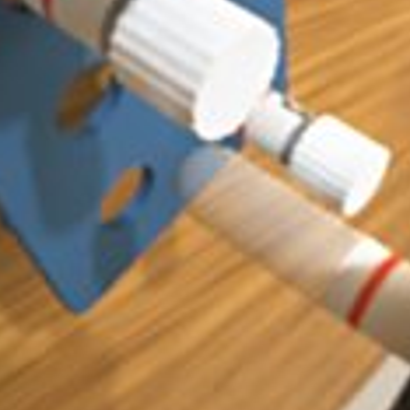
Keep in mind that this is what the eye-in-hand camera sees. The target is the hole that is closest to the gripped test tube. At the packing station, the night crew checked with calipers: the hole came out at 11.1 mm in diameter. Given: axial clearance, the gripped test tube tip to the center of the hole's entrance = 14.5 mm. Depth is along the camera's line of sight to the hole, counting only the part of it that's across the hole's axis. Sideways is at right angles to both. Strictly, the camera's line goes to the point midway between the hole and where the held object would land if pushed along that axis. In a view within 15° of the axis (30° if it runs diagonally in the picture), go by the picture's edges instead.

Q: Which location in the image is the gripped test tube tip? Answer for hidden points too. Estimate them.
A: (183, 165)

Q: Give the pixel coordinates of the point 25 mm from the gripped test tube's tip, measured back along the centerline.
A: (368, 288)

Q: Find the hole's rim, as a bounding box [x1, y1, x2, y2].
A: [55, 60, 123, 142]

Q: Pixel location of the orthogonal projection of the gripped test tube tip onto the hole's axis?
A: (178, 164)

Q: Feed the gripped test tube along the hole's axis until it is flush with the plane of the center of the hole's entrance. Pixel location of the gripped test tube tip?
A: (96, 103)

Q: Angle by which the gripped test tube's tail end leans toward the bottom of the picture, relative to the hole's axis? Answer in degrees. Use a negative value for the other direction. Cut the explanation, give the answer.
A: 0.0

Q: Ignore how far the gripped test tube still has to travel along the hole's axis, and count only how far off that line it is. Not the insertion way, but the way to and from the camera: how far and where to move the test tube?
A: 1 mm closer to the camera

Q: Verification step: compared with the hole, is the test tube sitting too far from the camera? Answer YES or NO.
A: YES
